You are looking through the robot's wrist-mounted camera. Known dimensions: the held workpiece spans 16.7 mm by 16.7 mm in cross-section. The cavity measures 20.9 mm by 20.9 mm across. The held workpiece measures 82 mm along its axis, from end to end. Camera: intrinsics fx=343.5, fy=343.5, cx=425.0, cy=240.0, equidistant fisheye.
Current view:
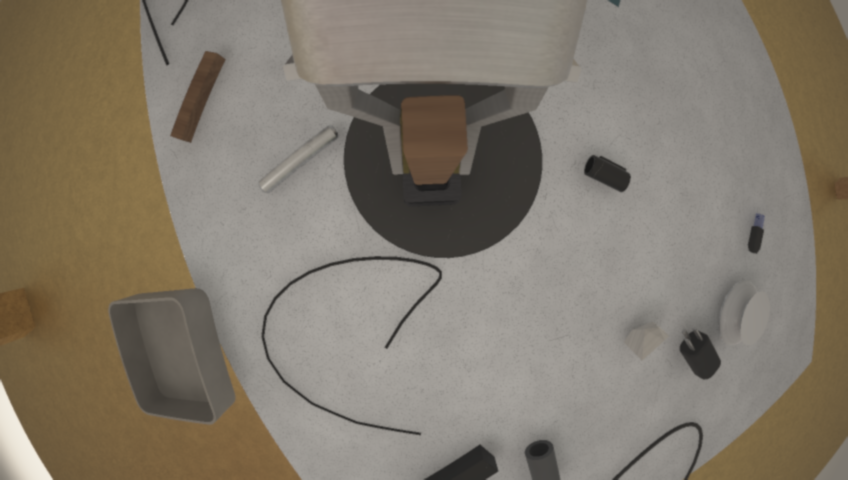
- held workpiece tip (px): (430, 167)
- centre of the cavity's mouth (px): (431, 172)
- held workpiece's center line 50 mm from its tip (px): (432, 148)
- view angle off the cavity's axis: 6.9°
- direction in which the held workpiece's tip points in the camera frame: [0.00, -0.08, 1.00]
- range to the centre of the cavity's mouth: 22.0 cm
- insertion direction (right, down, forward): [0.00, -0.08, 1.00]

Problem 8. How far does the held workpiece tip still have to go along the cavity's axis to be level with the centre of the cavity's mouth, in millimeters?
Can't tell exactly from nearly end-on: about 47 to 70 mm. A side view would help.
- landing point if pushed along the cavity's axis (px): (429, 177)
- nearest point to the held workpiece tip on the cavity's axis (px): (433, 160)

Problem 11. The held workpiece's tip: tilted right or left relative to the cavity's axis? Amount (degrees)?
0.0°

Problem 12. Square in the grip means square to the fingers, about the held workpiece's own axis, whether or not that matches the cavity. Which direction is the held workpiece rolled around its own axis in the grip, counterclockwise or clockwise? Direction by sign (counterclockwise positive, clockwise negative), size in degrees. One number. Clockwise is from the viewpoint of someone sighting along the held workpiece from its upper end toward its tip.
2.8

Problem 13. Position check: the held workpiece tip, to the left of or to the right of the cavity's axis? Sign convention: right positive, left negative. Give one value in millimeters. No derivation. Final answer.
-1.7

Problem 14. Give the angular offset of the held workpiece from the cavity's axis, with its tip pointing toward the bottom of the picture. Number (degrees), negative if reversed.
0.0

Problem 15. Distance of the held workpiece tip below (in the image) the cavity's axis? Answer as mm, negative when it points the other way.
3.2

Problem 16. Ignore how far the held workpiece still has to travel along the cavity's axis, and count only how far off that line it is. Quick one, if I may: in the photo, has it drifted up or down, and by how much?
Down, 3.2 mm

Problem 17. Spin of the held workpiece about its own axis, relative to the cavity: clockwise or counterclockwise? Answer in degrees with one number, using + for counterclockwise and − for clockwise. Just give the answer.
0.0
